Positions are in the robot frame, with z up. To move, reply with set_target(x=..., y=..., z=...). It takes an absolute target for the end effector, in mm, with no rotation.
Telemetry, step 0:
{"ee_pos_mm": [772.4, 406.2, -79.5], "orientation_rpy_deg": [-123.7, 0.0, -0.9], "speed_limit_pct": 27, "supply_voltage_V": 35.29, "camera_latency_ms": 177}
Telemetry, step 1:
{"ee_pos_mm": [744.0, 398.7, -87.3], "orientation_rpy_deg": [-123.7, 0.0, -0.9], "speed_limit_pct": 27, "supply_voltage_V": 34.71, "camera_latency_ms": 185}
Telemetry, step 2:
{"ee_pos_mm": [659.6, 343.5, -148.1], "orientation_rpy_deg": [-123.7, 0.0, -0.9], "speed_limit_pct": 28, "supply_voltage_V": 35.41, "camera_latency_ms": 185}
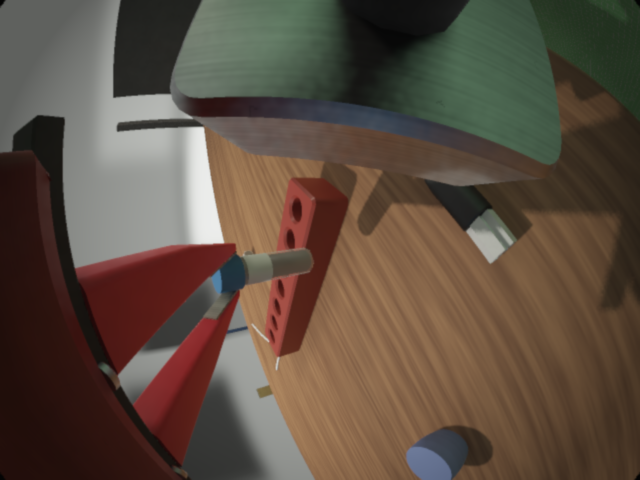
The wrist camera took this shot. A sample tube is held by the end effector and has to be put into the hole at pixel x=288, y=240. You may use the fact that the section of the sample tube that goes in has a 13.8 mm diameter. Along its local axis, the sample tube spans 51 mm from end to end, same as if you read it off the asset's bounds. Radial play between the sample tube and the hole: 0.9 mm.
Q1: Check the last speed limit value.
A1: 28%

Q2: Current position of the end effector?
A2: [659.6, 343.5, -148.1]

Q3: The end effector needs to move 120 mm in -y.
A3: set_target(x=659.6, y=223.5, z=-148.1)
